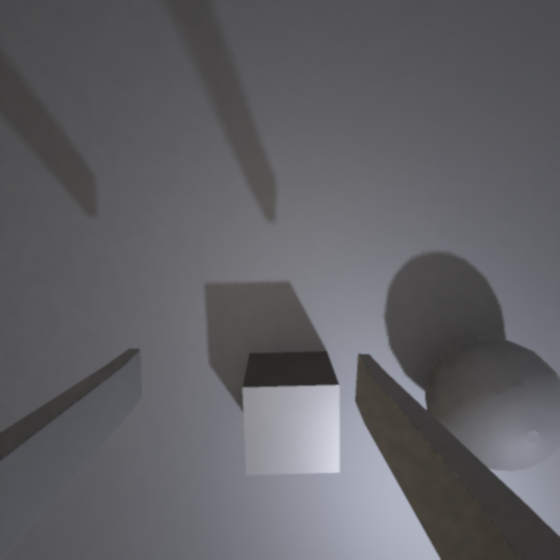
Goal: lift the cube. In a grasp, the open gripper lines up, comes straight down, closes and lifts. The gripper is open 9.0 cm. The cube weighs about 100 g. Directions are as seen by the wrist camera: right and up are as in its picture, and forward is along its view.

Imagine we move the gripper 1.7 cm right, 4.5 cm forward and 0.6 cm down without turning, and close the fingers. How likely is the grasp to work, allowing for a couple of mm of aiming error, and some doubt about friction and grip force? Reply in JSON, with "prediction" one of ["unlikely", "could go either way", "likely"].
{"prediction": "could go either way"}
